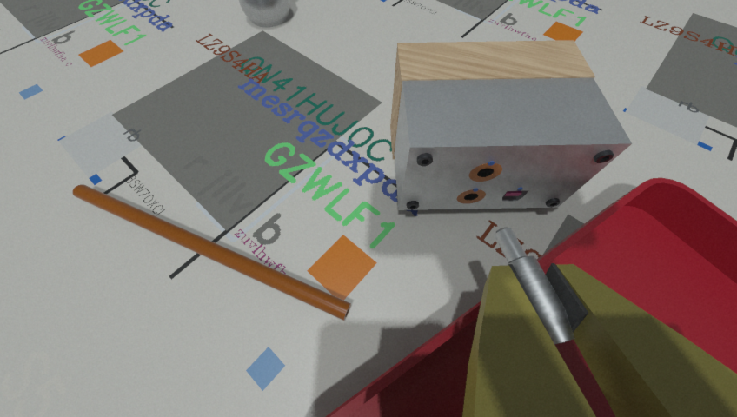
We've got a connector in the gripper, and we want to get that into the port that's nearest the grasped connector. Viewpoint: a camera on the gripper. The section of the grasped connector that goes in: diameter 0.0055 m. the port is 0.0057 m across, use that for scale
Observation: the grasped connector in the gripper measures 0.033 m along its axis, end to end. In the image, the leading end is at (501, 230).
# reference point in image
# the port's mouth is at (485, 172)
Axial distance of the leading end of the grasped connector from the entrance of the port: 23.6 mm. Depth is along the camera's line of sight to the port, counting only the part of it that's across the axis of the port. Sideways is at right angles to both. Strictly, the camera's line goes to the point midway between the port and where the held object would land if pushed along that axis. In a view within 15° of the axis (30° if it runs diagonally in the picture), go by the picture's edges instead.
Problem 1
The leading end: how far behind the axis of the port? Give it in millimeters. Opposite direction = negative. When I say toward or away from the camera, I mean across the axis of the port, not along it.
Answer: -2.1

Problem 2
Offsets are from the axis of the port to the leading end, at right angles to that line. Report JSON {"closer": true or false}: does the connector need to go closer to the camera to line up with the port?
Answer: {"closer": false}

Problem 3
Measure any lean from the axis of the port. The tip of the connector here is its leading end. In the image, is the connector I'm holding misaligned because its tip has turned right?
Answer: No

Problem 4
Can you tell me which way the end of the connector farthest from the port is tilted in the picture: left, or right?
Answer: Right

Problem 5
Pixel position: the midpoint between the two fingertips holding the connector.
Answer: (526, 273)

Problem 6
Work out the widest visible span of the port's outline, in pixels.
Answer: 17

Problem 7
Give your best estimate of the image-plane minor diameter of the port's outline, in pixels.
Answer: 9

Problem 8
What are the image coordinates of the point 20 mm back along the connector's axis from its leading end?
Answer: (535, 292)

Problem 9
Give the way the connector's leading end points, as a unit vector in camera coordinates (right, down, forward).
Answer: [-0.24, -0.83, 0.51]

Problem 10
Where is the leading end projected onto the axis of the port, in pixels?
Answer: (500, 232)

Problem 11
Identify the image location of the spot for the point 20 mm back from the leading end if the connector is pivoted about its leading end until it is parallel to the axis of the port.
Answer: (518, 295)

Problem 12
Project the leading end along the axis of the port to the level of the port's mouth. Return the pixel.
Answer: (485, 169)
